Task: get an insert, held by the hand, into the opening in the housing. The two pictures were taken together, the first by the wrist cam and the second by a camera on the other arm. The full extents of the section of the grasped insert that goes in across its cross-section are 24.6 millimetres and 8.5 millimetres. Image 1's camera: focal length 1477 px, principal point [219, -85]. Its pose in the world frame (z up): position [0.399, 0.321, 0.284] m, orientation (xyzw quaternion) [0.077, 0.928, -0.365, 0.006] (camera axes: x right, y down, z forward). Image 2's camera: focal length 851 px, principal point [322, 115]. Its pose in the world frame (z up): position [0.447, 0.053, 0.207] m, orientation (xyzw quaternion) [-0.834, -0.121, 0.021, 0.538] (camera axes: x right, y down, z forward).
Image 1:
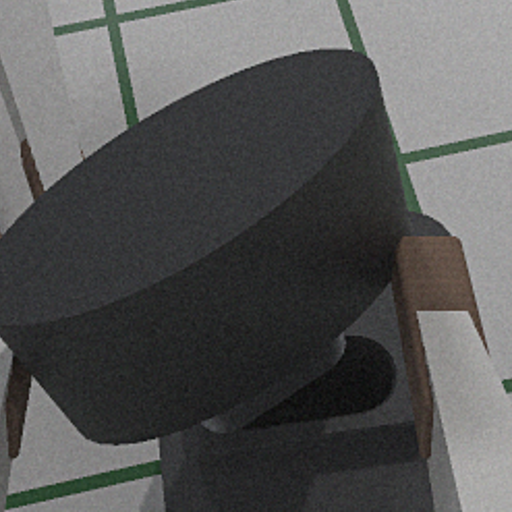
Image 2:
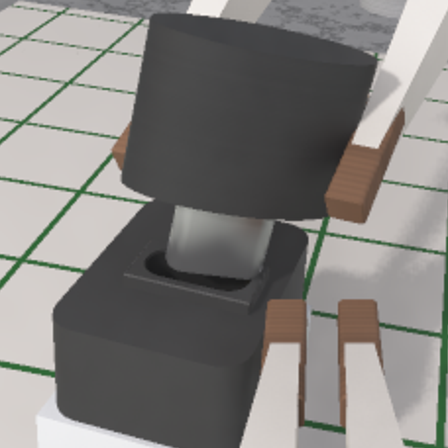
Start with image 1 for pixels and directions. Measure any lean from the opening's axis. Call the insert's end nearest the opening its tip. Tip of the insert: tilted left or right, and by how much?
Right by 8°

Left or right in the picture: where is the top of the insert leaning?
Left

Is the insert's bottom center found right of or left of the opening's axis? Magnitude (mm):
Left, 4.2 mm

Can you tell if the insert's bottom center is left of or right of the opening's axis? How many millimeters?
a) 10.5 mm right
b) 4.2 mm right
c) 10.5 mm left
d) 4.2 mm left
d

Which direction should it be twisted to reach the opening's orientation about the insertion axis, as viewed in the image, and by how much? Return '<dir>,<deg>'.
clockwise,22

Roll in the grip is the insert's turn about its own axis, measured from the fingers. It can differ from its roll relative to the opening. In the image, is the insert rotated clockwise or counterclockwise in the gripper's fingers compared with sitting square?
counterclockwise

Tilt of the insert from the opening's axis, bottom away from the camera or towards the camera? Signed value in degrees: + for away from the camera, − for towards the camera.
+5

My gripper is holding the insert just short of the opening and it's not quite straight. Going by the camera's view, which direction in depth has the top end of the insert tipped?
Toward the camera
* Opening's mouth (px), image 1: [301, 382]
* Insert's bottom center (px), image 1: [272, 375]
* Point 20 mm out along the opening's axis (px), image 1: [297, 317]
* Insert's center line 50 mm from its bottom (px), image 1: [202, 228]
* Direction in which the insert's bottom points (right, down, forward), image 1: [0.20, 0.60, 0.78]
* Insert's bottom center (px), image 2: [213, 266]
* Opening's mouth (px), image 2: [198, 269]
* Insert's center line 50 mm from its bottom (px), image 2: [256, 88]
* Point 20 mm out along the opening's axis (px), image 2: [200, 202]
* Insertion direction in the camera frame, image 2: [-0.10, 0.90, 0.42]
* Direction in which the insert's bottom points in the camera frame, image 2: [-0.25, 0.89, 0.38]
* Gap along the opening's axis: 2.5 mm
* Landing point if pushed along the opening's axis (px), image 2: [212, 274]
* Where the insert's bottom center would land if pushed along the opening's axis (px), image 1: [272, 382]

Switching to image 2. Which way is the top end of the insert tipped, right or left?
It's tipped right.

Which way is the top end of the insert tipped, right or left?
It's tipped right.
